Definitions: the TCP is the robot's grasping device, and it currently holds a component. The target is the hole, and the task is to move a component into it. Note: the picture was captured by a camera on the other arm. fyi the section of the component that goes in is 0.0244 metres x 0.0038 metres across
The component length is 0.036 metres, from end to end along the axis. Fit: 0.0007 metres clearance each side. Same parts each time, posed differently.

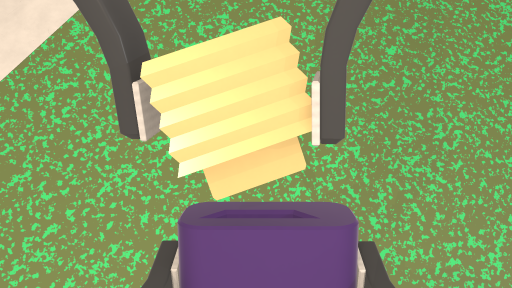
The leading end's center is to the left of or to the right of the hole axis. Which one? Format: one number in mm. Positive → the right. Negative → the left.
0.3

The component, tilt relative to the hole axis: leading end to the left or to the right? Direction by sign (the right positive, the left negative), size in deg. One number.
18

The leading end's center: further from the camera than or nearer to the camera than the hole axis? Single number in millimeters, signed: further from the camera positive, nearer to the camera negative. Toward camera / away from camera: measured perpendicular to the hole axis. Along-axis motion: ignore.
-6.2

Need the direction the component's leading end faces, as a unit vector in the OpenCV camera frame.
[0.32, 0.94, 0.13]

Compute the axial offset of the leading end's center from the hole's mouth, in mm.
10.0

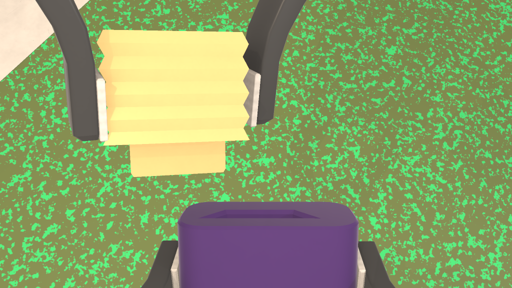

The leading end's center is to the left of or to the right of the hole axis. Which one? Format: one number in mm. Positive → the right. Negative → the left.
-21.2

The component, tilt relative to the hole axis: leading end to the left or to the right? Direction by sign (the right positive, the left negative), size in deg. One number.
0

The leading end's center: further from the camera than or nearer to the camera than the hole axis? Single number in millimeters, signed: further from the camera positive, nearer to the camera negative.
2.7

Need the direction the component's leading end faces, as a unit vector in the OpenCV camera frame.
[0.01, 0.99, 0.15]

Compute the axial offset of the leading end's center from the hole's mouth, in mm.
11.2

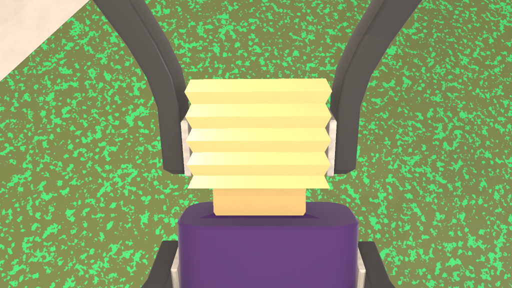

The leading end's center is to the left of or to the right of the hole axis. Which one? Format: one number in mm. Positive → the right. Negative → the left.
0.0

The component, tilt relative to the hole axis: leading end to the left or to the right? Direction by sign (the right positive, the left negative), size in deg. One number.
0

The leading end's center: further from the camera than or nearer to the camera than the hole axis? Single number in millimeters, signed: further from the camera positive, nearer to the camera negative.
0.0

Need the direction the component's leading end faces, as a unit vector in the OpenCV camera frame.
[0.01, 0.99, 0.15]

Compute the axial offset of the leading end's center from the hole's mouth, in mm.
0.2

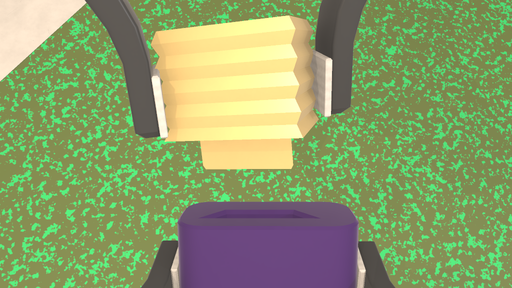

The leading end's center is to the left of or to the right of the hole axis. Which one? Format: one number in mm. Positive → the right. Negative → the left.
-2.6

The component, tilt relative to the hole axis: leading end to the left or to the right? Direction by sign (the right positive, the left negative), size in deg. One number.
5

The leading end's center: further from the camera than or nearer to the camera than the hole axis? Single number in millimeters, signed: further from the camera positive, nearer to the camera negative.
-1.7

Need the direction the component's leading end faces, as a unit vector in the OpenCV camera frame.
[0.09, 0.97, 0.21]

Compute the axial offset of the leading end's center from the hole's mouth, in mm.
13.3

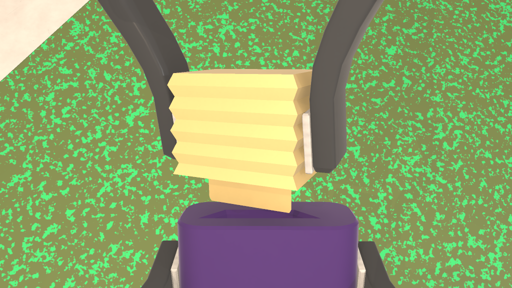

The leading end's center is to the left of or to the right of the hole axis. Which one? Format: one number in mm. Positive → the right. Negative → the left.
-2.1

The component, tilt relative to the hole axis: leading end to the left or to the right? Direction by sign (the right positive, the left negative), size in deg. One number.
1

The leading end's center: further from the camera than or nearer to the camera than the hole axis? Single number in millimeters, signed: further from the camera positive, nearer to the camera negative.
1.5

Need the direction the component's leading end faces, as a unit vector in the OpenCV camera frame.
[0.02, 0.97, 0.22]

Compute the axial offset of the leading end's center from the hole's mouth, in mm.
2.3

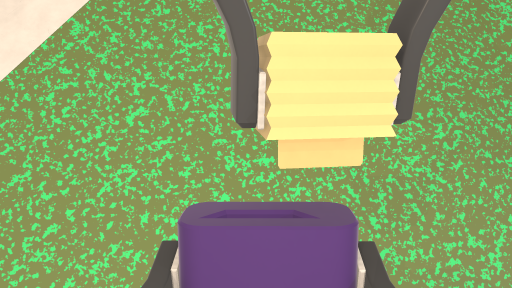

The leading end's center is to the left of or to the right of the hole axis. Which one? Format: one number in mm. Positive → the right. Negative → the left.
16.2

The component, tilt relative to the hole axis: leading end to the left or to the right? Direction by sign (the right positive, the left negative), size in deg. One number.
-1

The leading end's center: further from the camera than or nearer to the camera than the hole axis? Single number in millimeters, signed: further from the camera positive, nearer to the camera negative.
8.5

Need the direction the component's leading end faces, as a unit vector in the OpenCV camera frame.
[0.00, 0.98, 0.19]

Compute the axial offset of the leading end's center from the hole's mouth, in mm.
11.6

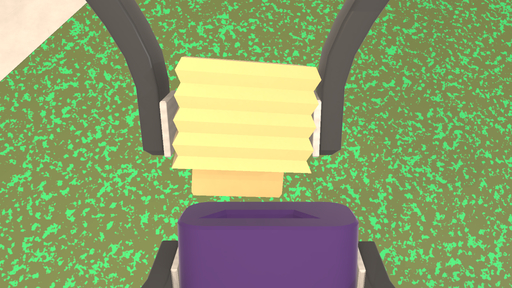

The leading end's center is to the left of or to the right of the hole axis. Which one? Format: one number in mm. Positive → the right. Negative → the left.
-6.2

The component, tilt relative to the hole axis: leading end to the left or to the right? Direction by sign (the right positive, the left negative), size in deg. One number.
-5

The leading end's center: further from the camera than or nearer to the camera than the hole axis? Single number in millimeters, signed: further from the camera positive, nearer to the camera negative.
2.4

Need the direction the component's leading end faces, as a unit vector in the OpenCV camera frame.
[-0.08, 0.98, 0.20]

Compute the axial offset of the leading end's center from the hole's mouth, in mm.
4.9

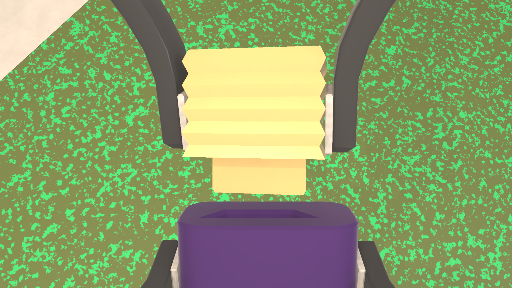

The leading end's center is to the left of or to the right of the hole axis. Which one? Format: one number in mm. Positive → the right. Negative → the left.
0.0

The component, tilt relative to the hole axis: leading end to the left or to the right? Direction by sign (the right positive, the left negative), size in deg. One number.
-1

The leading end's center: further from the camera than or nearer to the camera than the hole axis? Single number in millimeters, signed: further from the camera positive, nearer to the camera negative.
-2.3

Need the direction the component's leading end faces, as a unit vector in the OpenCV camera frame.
[0.00, 1.00, 0.03]

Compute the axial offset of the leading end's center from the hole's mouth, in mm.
6.4
